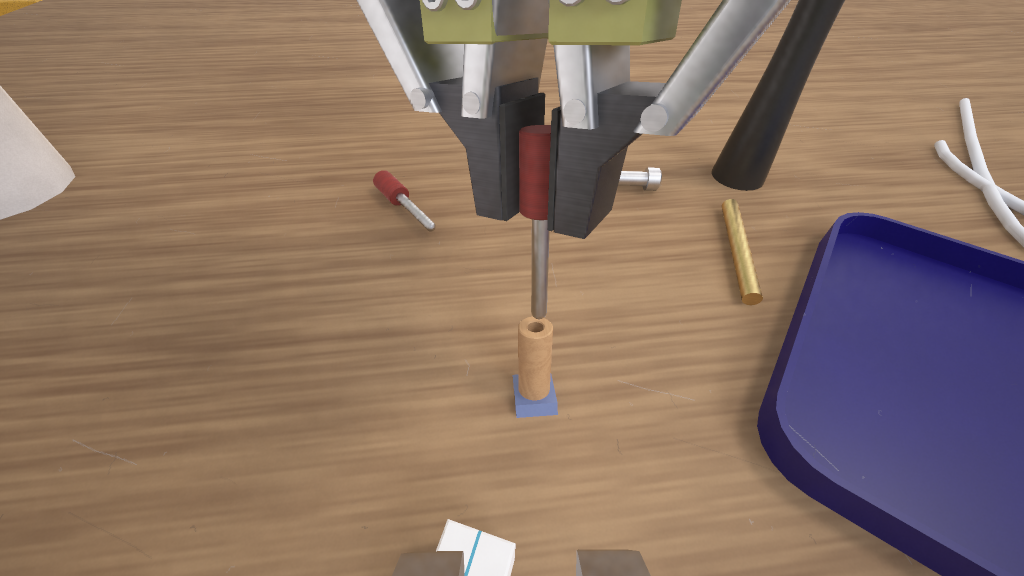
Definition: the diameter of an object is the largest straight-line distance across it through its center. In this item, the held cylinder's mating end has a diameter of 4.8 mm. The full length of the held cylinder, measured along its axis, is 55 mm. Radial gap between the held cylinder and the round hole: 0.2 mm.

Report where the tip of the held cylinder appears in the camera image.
(538, 317)

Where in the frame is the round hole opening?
(535, 326)

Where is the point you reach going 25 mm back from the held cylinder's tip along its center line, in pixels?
(540, 244)

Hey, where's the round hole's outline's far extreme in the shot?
(535, 321)

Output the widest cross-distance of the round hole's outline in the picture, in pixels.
16

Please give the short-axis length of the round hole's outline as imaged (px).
10

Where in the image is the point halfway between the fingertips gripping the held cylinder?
(544, 212)

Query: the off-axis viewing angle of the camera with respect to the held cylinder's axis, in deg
54

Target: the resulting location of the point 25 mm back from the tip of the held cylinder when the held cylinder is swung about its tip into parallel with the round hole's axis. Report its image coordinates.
(540, 245)

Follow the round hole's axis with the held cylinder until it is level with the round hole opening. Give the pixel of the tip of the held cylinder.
(538, 327)

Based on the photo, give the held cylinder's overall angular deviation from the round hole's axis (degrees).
1
